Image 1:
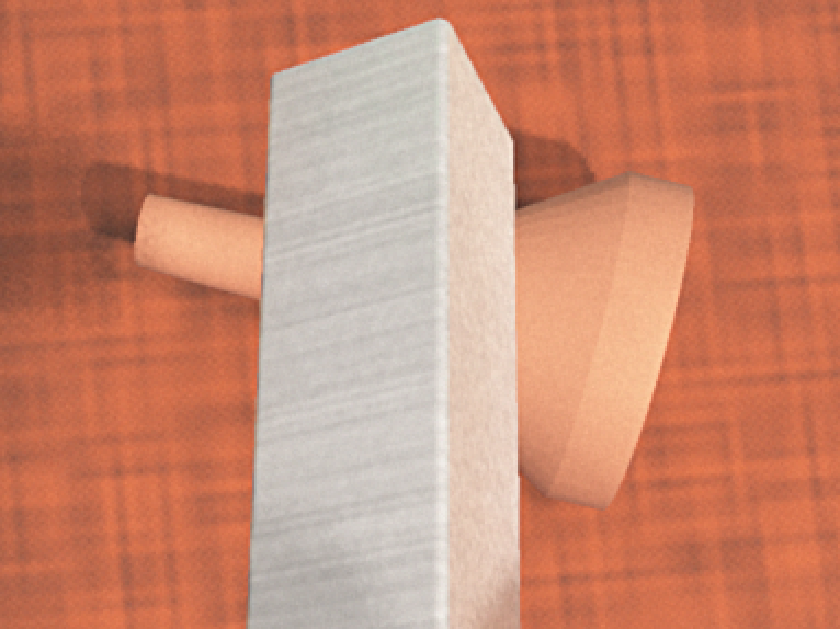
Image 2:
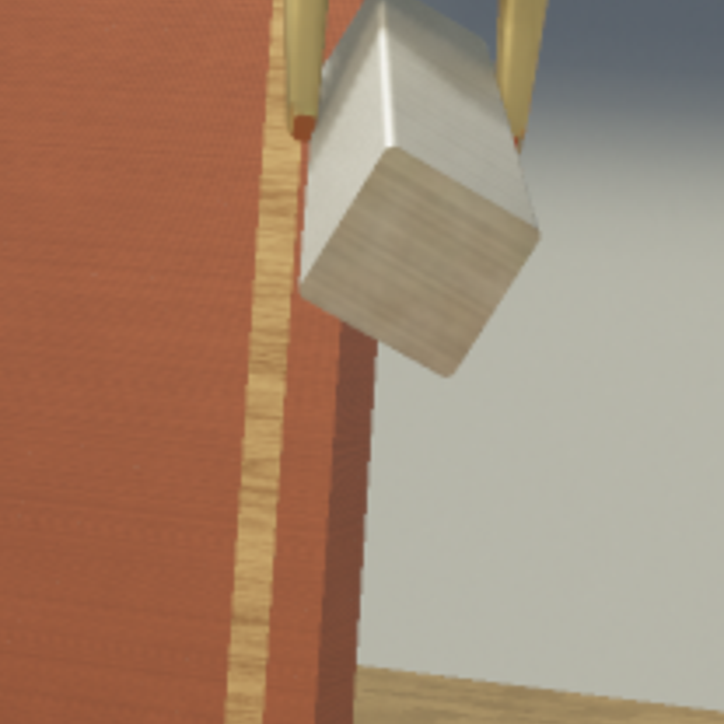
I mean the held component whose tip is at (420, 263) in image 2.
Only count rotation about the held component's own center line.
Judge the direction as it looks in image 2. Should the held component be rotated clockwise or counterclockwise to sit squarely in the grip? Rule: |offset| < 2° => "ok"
counterclockwise
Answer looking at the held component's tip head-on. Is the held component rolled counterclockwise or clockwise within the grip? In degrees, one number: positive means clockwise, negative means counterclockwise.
25.0
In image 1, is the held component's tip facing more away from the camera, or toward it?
away
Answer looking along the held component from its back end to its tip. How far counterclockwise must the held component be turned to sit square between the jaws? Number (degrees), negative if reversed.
-25.0
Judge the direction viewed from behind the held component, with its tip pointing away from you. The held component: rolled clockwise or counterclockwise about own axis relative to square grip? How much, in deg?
25.0° counterclockwise
